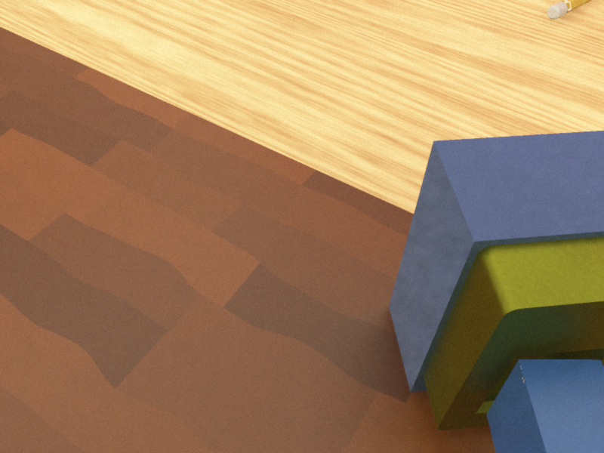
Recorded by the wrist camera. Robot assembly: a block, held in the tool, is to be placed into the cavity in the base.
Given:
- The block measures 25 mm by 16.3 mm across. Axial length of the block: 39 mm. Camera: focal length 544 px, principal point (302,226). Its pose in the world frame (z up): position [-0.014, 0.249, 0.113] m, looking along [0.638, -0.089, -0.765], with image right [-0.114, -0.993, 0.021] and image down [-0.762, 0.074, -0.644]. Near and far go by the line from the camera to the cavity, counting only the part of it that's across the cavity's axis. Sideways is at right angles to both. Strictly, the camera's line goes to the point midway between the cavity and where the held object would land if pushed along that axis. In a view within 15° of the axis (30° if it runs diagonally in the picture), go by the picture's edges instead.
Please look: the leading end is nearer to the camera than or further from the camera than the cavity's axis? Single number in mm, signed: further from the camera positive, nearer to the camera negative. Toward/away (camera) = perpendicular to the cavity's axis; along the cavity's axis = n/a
-5.8
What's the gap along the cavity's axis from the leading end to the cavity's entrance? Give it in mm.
3.0 mm
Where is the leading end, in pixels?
(538,388)
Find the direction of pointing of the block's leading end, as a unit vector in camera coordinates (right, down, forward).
[0.00, -0.73, 0.68]
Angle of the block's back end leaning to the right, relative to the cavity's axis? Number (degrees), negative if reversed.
-4.5
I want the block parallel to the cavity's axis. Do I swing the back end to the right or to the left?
Right
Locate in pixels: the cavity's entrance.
(539,383)
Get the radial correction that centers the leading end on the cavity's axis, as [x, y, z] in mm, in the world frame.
[0.0, -3.1, -4.9]
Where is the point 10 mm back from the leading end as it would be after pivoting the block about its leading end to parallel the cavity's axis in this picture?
(558,435)
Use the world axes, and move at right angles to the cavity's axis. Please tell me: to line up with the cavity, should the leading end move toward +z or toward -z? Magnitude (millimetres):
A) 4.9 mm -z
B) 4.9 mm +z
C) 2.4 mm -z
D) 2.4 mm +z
A
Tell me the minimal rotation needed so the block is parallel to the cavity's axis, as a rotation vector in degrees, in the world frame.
[0, -3, 7]
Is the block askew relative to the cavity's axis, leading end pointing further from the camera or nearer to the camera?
Further
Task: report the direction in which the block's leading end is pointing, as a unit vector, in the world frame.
[0.99, -0.12, -0.05]
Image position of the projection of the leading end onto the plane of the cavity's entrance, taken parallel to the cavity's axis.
(533,375)
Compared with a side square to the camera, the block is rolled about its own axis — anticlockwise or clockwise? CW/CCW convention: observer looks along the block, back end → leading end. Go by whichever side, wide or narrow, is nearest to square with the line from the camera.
Clockwise
